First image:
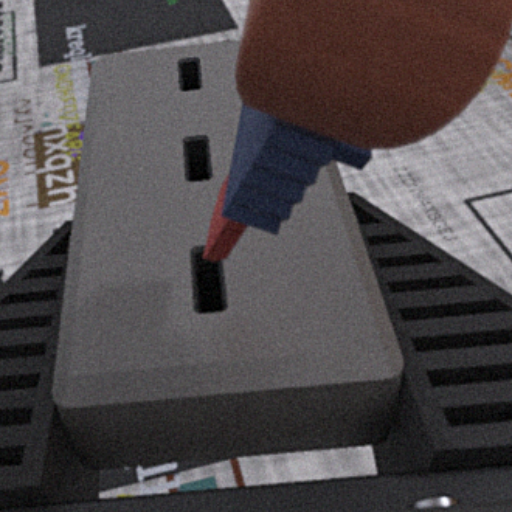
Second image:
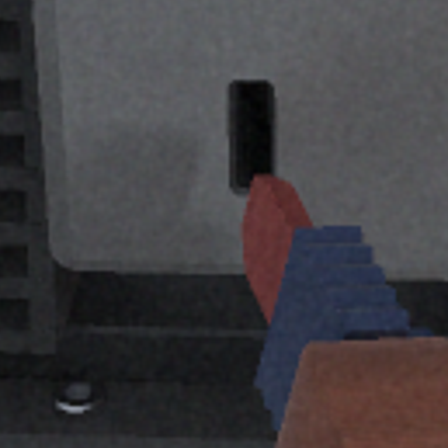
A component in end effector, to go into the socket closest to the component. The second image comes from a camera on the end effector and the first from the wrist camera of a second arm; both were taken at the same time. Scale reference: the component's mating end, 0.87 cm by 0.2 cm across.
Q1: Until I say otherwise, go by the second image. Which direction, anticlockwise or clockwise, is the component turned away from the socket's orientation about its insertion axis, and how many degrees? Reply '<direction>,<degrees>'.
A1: clockwise,12
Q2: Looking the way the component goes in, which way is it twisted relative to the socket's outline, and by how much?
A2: Clockwise, 12°
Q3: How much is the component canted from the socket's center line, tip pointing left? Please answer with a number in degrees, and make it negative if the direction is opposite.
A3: 24
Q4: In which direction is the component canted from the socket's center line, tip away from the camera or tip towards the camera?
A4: towards
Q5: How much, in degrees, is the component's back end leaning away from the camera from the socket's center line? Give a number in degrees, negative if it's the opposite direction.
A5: 7
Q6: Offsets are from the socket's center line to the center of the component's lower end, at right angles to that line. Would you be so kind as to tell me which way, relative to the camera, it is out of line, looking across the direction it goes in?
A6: Away from the camera
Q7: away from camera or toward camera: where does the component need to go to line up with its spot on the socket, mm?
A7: toward camera, 1.5 mm
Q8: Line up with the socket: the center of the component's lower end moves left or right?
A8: left
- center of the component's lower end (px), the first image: (212, 240)
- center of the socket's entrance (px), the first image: (208, 277)
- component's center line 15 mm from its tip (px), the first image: (266, 150)
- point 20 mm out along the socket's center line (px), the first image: (192, 139)
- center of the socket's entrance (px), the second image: (252, 139)
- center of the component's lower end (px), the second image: (254, 201)
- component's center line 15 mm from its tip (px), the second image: (314, 322)
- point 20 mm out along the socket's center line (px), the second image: (225, 257)
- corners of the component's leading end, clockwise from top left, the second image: (253, 174), (268, 174), (255, 227), (241, 227)
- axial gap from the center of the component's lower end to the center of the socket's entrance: 7.7 mm
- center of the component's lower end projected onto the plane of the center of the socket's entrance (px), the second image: (263, 158)
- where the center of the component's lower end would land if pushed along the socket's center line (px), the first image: (216, 287)
